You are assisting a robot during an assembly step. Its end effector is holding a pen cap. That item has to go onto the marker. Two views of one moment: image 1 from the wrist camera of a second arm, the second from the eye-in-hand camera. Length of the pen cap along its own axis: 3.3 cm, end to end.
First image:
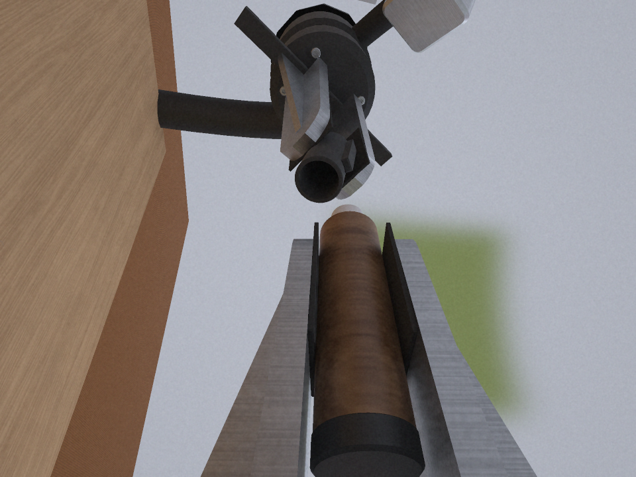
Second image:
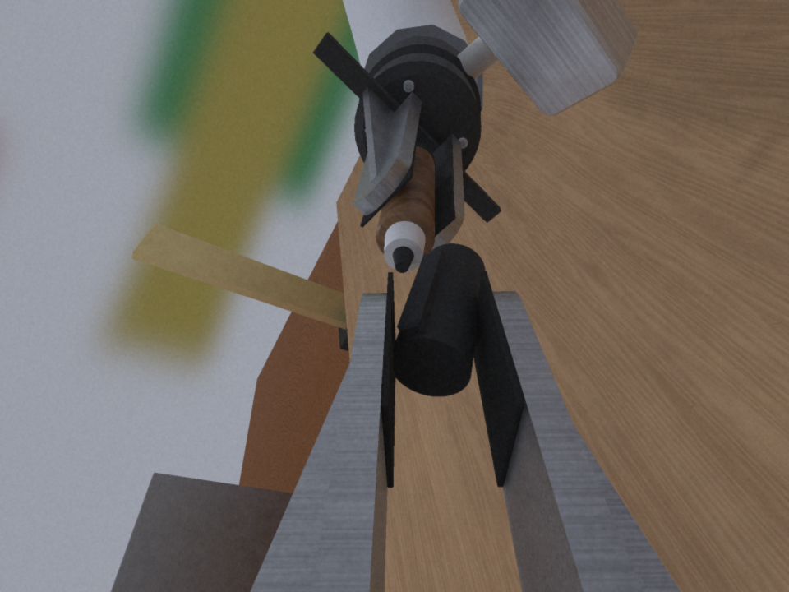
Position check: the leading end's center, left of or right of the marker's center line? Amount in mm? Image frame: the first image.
9 mm left
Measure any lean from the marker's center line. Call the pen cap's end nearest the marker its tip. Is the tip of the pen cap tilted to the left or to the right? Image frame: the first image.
The tip is tilted to the left.
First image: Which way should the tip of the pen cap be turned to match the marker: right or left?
Right
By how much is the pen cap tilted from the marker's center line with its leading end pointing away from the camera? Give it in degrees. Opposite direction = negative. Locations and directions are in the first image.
-7
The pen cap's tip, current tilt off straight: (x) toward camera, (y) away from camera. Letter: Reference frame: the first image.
x
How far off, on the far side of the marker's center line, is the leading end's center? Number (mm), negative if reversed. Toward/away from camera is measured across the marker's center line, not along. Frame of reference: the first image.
-10
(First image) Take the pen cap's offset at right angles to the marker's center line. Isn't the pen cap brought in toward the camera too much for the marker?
Yes
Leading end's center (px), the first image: [318, 180]
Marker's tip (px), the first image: [346, 208]
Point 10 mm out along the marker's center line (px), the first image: [345, 193]
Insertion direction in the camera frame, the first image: [-0.01, 0.61, -0.80]
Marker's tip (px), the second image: [401, 267]
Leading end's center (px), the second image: [454, 270]
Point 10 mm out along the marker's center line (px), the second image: [399, 291]
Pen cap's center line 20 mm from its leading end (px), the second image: [441, 322]
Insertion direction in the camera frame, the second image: [0.06, -0.61, 0.79]
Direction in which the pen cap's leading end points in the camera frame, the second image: [0.23, -0.60, 0.76]
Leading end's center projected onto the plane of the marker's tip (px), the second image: [453, 266]
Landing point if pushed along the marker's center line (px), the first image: [318, 182]
